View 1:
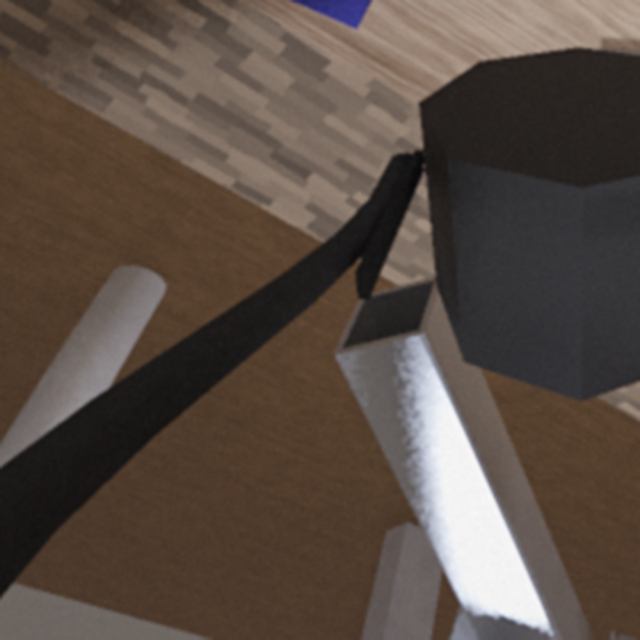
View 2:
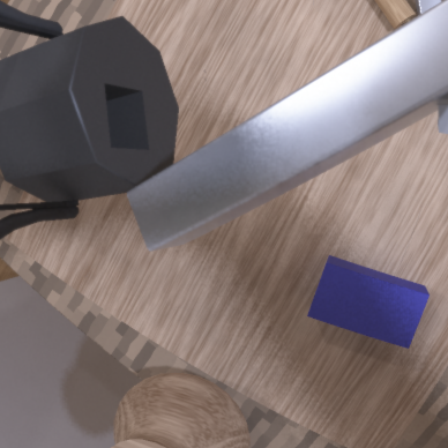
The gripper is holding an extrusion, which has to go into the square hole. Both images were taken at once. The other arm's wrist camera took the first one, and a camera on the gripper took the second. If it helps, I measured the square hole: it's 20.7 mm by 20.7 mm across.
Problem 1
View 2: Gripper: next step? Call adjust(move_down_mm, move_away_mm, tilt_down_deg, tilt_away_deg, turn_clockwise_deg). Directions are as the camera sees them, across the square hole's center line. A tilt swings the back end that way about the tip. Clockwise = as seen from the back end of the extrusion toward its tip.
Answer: adjust(-33.8, 2.2, 17, 2, 0)
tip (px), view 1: (390, 313)
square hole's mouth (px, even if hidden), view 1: (548, 298)
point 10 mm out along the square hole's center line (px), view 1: (549, 336)
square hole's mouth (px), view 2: (127, 117)
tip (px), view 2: (157, 218)
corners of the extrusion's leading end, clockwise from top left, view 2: (125, 191), (164, 188), (186, 243), (148, 251)
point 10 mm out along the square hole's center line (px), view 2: (151, 111)
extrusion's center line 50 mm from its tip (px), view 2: (284, 148)
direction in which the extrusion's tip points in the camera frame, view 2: [-0.80, 0.49, 0.36]
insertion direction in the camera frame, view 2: [-0.91, 0.21, 0.37]
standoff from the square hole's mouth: 5.3 mm
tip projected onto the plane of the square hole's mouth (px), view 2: (143, 220)
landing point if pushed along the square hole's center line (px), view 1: (387, 293)
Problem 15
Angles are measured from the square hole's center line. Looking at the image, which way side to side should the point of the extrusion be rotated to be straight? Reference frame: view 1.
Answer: Right
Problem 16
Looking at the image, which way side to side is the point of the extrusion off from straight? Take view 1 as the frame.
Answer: Left
